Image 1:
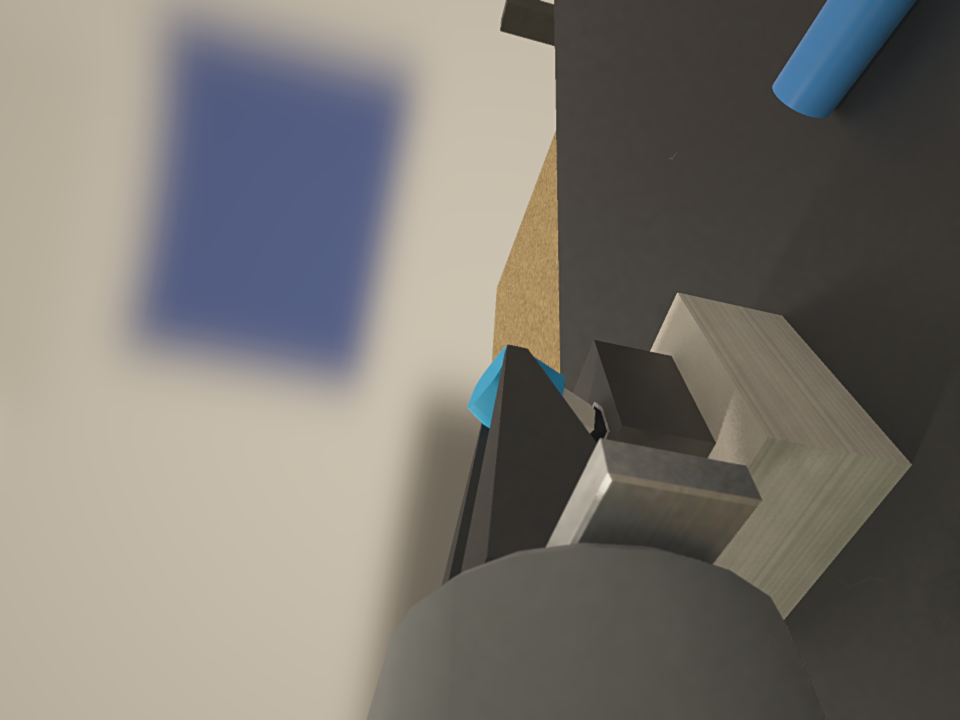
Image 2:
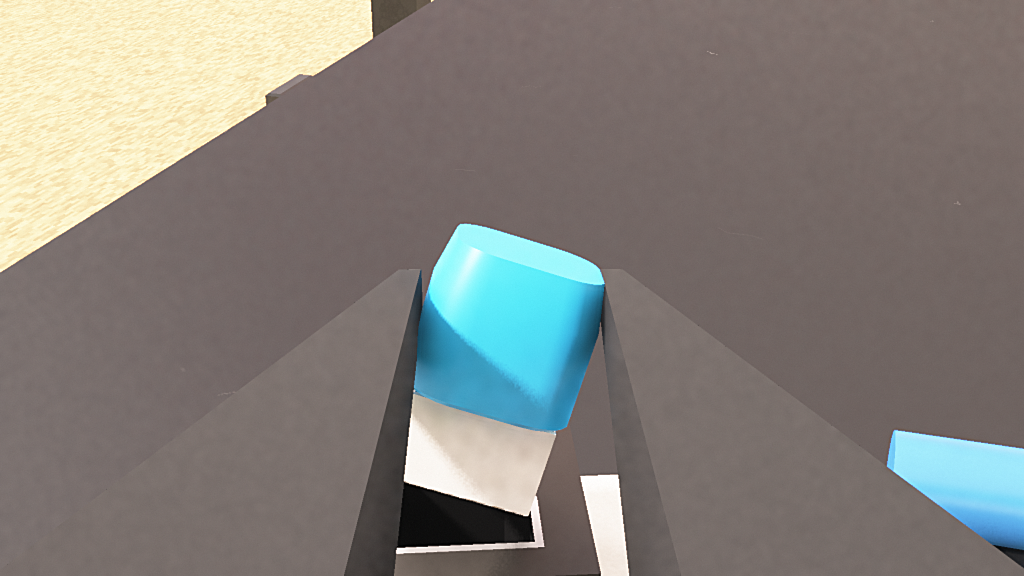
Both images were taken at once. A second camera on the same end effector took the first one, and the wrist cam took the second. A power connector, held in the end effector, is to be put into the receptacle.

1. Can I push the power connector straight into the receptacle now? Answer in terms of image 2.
Not yet. Swing the power connector's back end 18.3° left and 12.0° toward the camera, pivoting on its tip. Turn it 3.9° counterclockwise, as seen from its back end. Move the power connector 1.2 mm toward the camera. Then push it straight in.
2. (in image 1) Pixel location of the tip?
[575, 433]
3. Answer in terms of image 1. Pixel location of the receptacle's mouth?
[591, 439]
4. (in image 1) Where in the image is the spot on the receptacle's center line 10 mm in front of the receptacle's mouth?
[557, 433]
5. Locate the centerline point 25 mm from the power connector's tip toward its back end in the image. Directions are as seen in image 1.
[502, 386]
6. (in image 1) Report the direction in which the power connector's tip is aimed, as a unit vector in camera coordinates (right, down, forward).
[0.83, 0.54, 0.14]
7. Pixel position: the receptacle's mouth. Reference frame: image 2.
[457, 509]
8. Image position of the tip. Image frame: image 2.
[457, 474]
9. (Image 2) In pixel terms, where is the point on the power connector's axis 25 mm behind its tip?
[518, 290]
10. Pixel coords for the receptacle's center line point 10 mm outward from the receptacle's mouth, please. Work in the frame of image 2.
[456, 442]
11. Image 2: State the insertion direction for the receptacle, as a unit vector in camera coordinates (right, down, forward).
[0.00, 0.90, 0.43]
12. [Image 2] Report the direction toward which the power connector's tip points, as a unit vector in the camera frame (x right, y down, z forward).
[-0.30, 0.93, 0.20]
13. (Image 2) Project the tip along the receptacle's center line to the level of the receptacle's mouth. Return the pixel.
[458, 503]
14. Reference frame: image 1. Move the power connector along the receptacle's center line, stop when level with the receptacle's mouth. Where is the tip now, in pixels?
[590, 436]
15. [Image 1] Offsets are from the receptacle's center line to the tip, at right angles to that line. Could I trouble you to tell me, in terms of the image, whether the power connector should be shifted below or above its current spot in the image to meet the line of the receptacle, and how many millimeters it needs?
Below, 0.8 mm
